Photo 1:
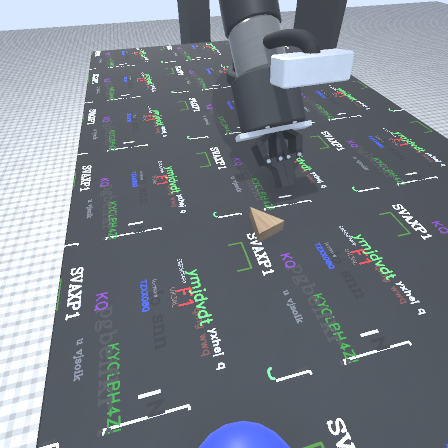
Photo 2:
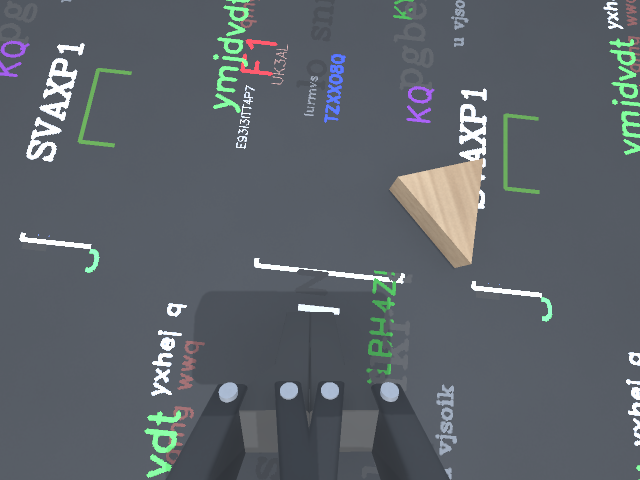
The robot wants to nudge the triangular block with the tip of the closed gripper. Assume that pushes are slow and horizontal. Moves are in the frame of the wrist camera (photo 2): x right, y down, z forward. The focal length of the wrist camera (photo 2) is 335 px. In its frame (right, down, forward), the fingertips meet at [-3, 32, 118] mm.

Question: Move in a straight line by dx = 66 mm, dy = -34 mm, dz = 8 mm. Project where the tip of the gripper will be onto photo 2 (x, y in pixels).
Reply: [486, 235]

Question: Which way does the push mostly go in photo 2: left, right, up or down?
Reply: right

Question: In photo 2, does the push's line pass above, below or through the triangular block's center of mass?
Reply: Below it

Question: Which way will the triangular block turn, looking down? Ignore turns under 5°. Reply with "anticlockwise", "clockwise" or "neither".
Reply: anticlockwise

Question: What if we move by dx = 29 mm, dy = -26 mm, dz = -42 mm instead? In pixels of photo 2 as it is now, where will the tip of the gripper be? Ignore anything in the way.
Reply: [430, 266]

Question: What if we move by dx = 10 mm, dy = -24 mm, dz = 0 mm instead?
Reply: [337, 262]

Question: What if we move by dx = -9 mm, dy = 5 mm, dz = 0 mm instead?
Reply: [284, 346]
